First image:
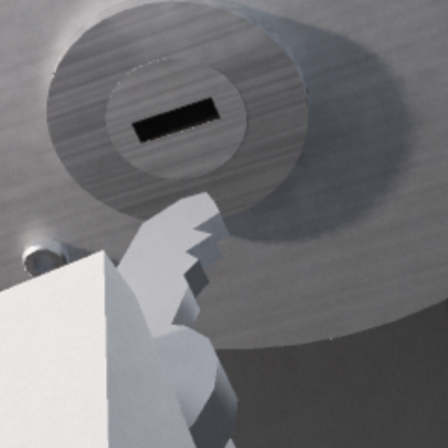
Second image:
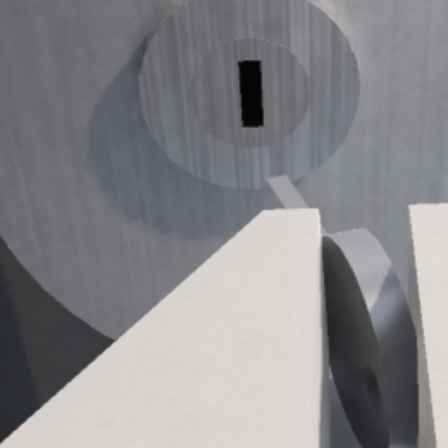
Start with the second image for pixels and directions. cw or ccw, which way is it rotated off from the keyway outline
ccw

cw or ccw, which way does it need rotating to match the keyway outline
cw

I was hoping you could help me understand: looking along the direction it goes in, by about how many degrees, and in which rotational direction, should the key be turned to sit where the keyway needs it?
3.3° clockwise

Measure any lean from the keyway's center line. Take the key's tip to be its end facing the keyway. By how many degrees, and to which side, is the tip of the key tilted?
11.5° to the left

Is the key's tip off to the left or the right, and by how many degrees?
The left, 11.5°

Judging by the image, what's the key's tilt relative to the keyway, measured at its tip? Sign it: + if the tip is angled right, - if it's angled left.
-11.5°

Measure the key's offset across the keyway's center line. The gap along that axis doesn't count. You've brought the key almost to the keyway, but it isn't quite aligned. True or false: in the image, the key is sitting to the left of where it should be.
False

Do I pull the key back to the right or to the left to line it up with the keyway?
left

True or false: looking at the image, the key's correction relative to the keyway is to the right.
False

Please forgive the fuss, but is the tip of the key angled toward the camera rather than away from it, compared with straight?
No

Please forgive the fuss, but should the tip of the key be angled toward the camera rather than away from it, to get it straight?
Yes

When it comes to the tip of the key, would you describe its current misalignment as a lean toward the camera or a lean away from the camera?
Away

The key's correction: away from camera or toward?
Toward the camera.
